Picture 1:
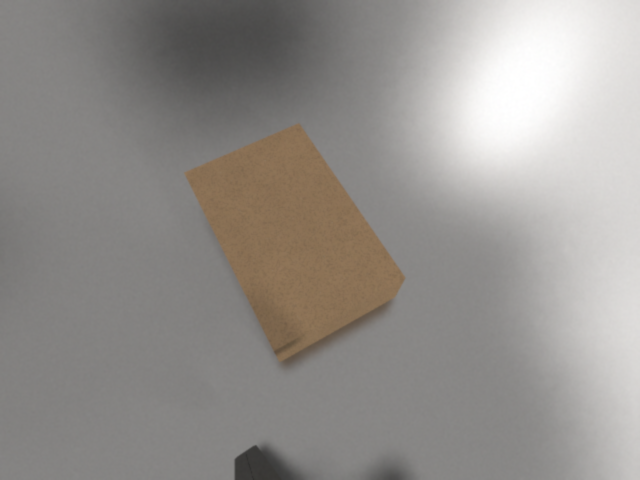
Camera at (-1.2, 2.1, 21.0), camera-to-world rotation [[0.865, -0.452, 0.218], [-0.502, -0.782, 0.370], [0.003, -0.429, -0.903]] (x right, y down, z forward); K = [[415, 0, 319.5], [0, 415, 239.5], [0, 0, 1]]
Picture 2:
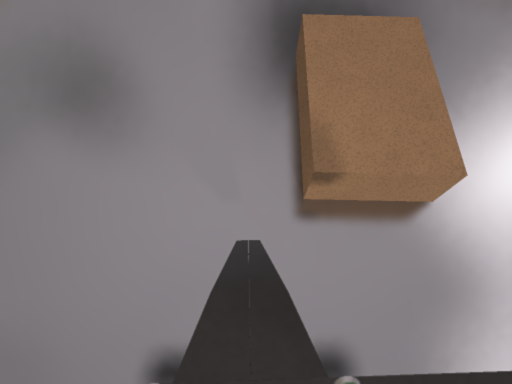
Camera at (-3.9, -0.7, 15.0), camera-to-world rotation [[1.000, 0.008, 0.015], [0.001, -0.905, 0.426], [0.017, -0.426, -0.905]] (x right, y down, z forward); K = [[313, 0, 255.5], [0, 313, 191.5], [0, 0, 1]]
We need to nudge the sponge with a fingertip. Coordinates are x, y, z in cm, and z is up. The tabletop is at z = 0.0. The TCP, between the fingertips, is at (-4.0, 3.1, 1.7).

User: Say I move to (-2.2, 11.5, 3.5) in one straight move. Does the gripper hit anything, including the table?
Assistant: No.

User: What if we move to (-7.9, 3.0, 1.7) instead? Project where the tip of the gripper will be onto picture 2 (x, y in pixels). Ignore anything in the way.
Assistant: (159, 245)

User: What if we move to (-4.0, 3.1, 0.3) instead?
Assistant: (248, 252)

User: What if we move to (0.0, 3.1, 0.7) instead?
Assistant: (335, 250)

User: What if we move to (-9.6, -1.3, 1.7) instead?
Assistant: (96, 356)
